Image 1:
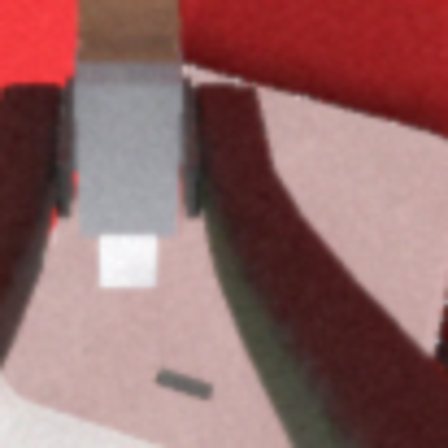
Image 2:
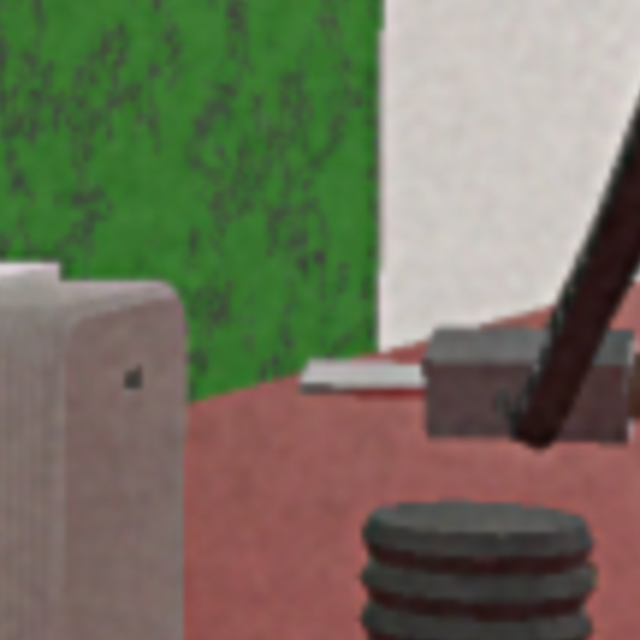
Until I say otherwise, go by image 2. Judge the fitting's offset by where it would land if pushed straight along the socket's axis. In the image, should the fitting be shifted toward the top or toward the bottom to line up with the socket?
Toward the bottom

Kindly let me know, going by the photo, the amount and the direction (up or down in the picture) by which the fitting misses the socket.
Up, 1.1 mm

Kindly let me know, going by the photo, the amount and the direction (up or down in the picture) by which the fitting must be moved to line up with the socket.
Down, 1.1 mm

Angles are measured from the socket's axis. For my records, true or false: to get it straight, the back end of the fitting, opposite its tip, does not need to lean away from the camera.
True

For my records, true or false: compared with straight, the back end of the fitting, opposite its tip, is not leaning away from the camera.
False

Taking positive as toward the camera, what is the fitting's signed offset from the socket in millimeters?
-7.5 mm

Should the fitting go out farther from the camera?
No
